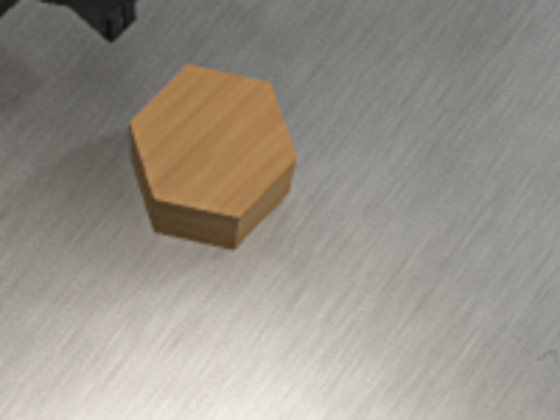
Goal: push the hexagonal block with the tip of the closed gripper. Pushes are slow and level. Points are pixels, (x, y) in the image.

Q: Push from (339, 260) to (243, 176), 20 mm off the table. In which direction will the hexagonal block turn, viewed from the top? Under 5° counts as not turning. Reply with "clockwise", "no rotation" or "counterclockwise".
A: no rotation
